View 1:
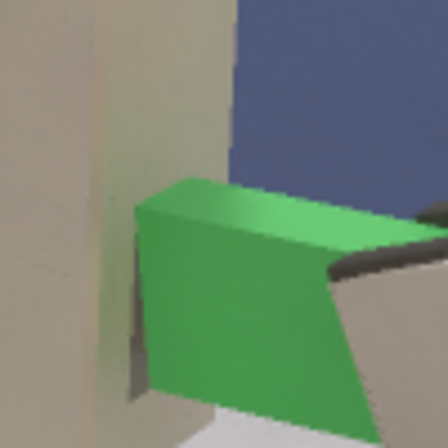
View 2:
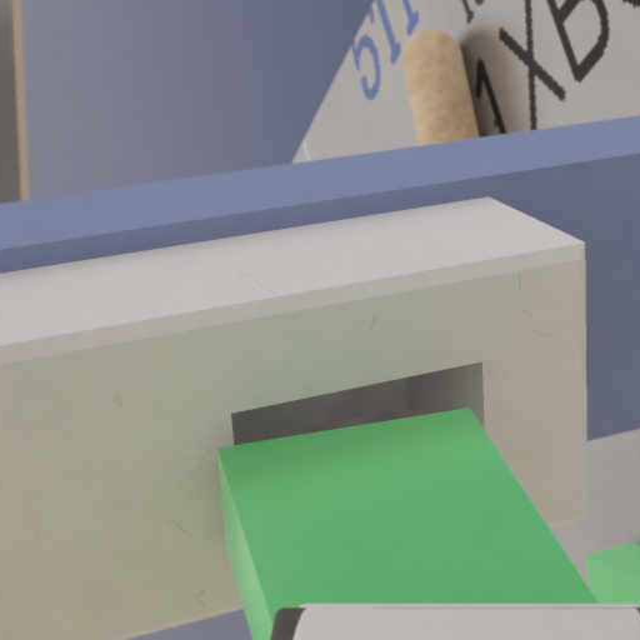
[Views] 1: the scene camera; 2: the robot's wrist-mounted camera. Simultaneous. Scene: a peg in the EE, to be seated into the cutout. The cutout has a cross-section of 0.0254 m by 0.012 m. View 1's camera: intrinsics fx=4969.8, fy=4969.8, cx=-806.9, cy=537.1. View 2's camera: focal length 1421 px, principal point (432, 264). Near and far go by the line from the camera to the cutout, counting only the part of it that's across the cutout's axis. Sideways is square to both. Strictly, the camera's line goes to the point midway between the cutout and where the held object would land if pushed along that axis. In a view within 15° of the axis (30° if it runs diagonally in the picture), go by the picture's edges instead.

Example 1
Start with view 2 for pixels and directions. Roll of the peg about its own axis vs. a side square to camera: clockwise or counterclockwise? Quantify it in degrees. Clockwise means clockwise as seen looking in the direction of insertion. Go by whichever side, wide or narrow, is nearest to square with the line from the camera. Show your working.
Across its tip, its midline runs from (221, 497) to (469, 455)
Square to the camera, that would run from (231, 531) to (462, 421)
So it's rolled about 19° clockwise
=> 19 deg clockwise
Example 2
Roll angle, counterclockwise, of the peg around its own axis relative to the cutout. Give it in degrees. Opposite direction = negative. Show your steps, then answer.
Across its tip, its midline runs from (221, 497) to (469, 455)
Matched to the cutout, that would run from (221, 495) to (469, 456)
So it's rolled about 1° counterclockwise
=> +1
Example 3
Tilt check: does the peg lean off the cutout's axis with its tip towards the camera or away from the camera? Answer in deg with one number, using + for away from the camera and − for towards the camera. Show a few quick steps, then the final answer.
Tip at (348, 475)
10 mm back along its center line: (375, 534)
If it were straight, that would be at (389, 519)
The difference has a component of 0.9 px away from the camera
At about 9.55 px/mm, that's 0.9 / 9.55 = 0.1 mm
Its tail end leans asin(0.1 / 10) = 1° that way, so its tip points towards the camera
=> -1
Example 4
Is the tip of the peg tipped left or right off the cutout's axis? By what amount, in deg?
10 deg right
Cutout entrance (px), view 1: (159, 293)
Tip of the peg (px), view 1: (169, 283)
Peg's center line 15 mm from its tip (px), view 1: (270, 306)
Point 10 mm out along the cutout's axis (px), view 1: (231, 315)
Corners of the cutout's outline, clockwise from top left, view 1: (136, 216), (190, 180), (181, 367), (128, 404)
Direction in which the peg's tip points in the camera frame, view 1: [-0.65, -0.22, 0.73]
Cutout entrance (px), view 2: (364, 444)
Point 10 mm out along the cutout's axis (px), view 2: (406, 485)
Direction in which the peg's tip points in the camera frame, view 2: [-0.29, -0.38, 0.88]
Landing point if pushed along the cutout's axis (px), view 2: (339, 466)
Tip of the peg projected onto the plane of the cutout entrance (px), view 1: (152, 277)
